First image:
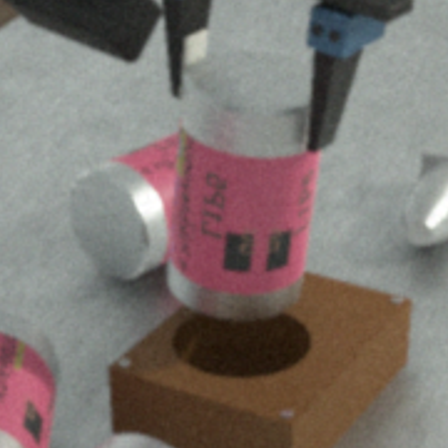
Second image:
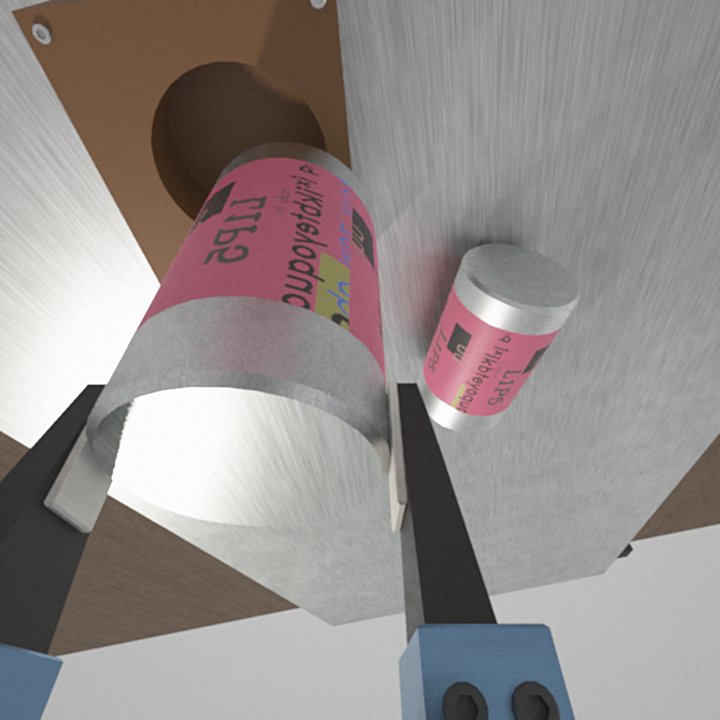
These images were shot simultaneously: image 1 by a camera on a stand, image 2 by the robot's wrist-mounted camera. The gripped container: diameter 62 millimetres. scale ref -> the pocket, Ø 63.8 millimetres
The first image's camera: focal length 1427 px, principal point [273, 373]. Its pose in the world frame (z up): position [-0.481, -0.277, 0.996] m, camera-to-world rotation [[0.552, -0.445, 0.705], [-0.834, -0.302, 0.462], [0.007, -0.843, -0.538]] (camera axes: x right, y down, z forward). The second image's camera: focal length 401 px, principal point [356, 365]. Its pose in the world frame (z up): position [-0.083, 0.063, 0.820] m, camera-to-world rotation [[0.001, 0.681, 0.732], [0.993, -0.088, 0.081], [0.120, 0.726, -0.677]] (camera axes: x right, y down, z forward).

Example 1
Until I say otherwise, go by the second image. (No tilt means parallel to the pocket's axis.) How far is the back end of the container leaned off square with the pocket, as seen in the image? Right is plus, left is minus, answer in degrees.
-6°
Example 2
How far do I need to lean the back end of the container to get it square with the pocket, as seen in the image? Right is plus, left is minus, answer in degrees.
6°
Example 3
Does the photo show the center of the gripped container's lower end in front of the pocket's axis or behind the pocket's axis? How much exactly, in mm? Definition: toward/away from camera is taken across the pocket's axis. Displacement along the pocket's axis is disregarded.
14 mm behind
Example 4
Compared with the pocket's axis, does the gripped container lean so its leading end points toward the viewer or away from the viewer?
Toward
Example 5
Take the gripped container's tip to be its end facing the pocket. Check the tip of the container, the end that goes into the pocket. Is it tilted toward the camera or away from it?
Toward the camera
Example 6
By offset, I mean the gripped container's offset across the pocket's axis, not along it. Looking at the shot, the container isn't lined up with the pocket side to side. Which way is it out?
Right
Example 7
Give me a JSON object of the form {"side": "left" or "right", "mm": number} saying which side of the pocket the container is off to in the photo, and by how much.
{"side": "right", "mm": 20}
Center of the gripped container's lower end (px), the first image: [233, 285]
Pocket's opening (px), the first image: [241, 340]
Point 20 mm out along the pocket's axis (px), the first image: [241, 302]
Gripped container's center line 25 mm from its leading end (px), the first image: [239, 239]
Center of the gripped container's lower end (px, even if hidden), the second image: [294, 227]
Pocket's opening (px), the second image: [244, 165]
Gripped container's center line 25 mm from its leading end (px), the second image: [287, 263]
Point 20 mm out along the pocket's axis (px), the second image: [240, 188]
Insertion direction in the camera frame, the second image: [-0.12, -0.73, 0.68]
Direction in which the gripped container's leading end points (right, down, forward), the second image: [0.00, -0.74, 0.68]
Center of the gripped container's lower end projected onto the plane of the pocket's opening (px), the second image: [294, 209]
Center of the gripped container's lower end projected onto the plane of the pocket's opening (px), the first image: [234, 313]
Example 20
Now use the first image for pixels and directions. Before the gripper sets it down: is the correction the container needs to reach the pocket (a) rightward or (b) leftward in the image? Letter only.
a
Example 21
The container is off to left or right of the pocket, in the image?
Left
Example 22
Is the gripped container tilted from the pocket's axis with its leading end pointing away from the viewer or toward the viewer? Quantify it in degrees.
4° away
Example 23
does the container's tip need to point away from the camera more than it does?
no
